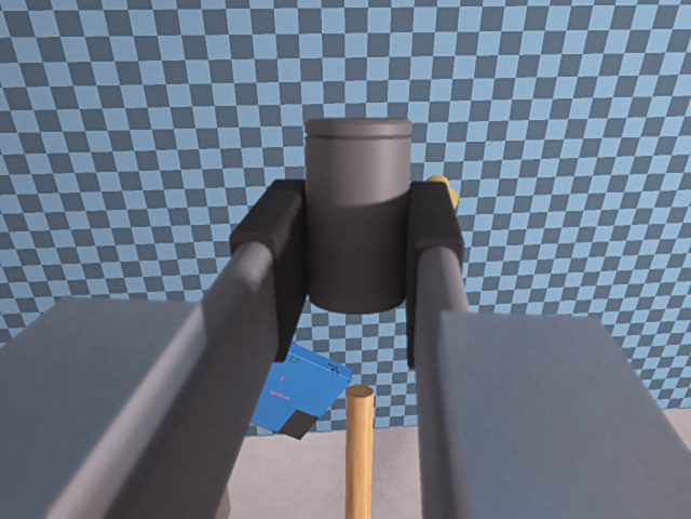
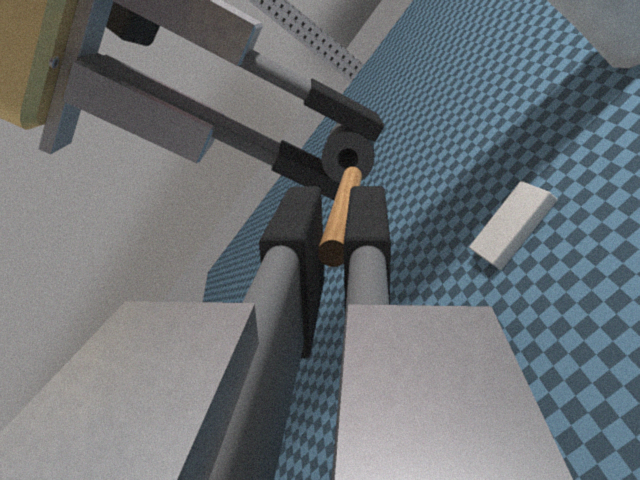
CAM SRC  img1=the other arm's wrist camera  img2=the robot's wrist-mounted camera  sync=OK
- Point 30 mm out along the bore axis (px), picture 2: (344, 176)
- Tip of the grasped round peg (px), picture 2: (352, 176)
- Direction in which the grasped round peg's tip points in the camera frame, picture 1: [0.01, -0.97, -0.26]
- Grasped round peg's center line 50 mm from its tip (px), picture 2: (341, 218)
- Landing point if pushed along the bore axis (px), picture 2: (354, 160)

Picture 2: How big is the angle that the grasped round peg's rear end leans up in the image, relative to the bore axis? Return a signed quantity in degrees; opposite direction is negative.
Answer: 1
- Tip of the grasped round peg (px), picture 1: (359, 391)
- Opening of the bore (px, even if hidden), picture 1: (356, 295)
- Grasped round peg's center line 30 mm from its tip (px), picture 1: (358, 489)
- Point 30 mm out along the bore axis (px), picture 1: (355, 406)
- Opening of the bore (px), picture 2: (347, 158)

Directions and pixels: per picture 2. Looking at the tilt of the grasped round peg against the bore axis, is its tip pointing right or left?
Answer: Right
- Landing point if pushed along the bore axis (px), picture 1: (361, 291)

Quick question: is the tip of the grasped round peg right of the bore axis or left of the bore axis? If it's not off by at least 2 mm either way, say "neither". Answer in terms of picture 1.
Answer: neither

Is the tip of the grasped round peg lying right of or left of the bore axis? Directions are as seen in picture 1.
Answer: Right

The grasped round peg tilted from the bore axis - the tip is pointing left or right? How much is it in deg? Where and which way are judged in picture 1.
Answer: 0 deg
